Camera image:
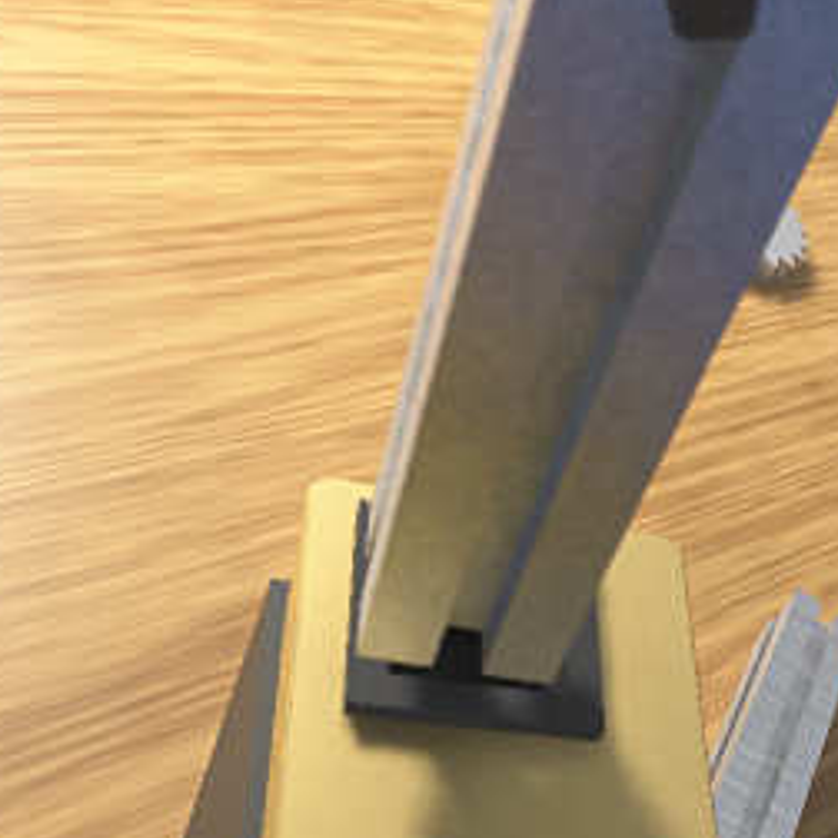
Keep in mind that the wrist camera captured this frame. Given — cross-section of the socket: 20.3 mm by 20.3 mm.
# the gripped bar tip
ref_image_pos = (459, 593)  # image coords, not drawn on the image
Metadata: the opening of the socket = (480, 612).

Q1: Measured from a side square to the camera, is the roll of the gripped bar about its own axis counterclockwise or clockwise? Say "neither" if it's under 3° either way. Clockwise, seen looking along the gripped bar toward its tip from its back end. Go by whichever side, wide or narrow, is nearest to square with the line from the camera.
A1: counterclockwise
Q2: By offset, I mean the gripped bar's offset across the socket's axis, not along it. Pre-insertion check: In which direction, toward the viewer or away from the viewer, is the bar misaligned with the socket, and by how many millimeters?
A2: Toward the viewer, 5 mm
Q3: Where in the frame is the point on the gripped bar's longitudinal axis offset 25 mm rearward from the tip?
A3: (517, 429)
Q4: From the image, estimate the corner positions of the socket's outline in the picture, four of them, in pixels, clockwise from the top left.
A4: (393, 530), (562, 558), (569, 695), (387, 673)
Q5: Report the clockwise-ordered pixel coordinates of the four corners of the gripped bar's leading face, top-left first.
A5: (370, 506), (549, 540), (551, 683), (356, 655)
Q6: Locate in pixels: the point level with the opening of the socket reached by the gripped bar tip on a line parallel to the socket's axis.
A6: (444, 638)
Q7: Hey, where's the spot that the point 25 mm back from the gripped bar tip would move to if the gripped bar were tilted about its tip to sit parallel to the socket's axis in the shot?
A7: (517, 429)
